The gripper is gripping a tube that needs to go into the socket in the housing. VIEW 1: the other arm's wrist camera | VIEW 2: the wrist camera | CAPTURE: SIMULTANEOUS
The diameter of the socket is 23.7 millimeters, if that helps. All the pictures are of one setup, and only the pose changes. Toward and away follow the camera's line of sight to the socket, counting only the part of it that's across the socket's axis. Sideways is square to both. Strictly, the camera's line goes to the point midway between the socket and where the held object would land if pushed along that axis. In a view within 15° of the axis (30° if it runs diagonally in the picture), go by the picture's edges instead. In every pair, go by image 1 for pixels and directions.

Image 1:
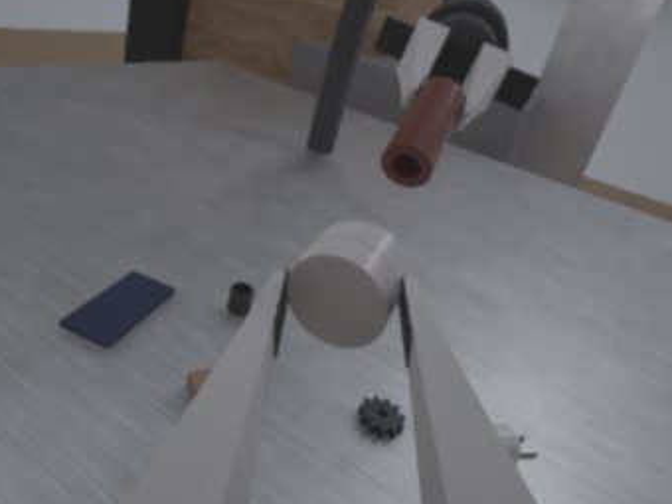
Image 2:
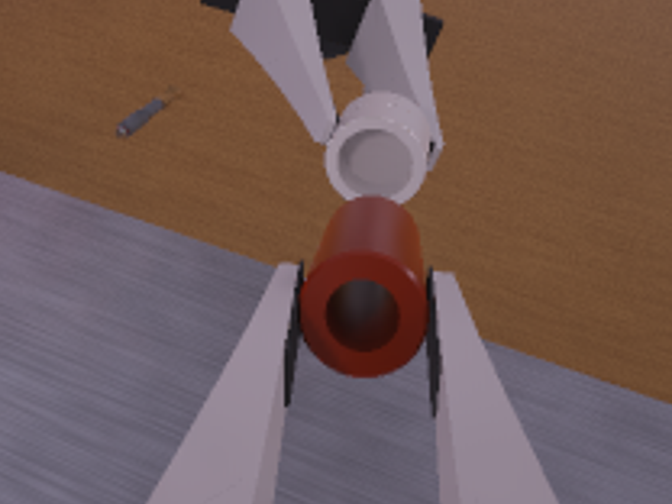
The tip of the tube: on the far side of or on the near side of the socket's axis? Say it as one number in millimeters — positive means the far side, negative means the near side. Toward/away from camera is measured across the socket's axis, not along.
-7.8
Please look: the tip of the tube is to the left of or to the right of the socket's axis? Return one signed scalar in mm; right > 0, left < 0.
-7.8
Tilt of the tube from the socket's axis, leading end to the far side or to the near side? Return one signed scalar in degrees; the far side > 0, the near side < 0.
16
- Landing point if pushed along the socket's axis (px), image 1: [353, 233]

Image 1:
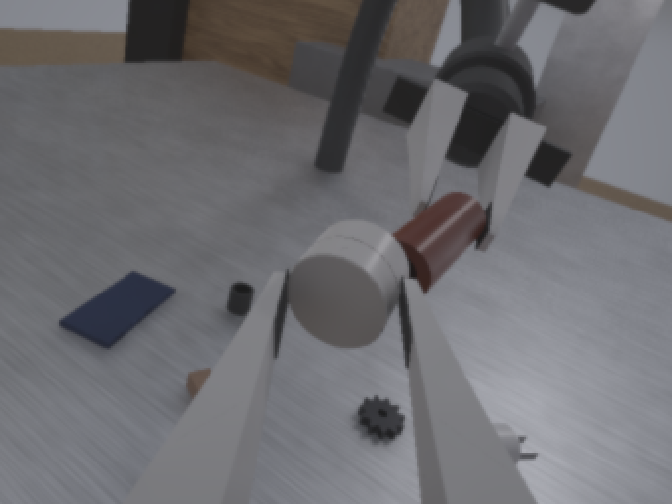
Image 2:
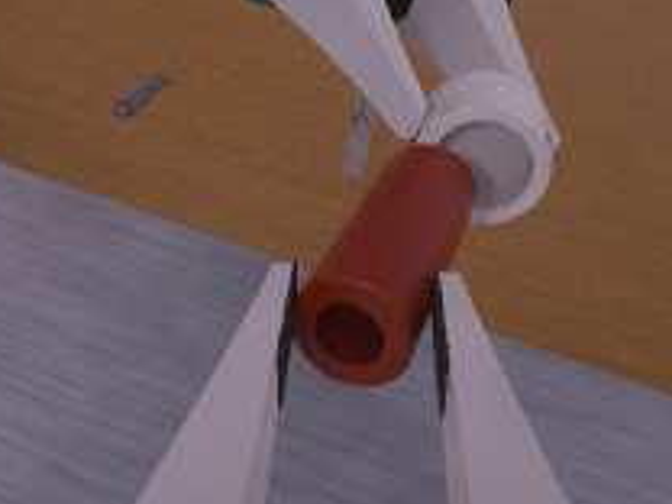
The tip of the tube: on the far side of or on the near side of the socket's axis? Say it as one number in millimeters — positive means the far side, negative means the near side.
1.3
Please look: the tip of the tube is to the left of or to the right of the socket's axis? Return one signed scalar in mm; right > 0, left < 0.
11.8
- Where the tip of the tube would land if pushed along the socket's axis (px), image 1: [391, 286]

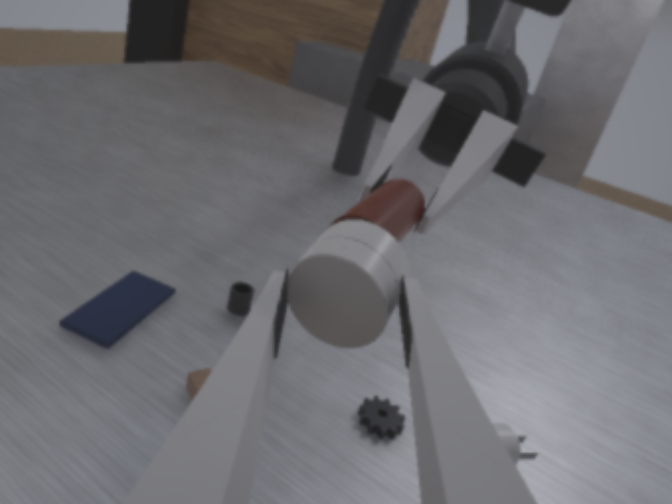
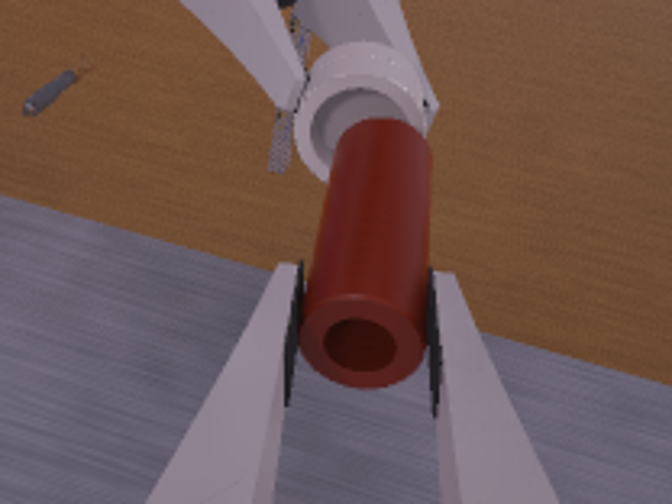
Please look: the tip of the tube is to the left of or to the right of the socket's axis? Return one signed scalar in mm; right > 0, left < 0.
-5.3
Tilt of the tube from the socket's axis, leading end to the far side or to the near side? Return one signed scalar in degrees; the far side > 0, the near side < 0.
-7
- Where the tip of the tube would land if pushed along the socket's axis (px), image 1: [344, 259]
